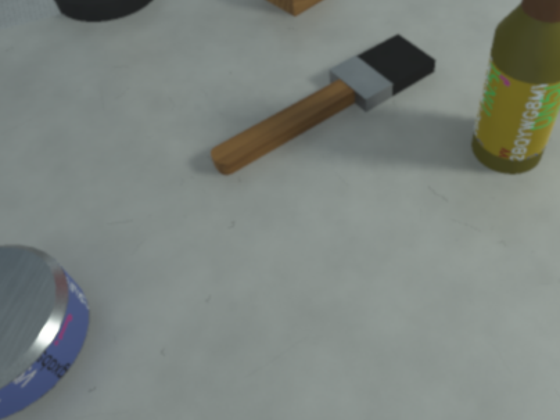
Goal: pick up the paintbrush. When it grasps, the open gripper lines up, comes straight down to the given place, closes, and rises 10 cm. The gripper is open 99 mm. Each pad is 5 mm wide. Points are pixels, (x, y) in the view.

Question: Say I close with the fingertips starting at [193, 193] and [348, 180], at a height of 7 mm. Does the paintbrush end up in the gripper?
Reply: No
